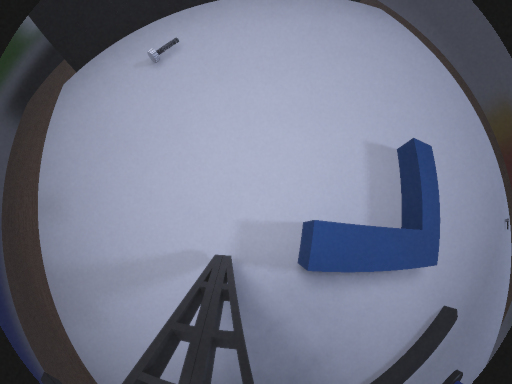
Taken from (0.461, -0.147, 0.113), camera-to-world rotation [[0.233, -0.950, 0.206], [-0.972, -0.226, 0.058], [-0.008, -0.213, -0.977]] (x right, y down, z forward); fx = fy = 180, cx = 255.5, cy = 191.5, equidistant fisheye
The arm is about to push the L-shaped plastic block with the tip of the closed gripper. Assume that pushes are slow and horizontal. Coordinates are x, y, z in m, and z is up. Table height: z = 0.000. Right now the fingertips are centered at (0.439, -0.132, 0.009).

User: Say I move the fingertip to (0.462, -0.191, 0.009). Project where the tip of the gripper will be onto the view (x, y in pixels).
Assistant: (329, 243)

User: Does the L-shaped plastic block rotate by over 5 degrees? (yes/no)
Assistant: no
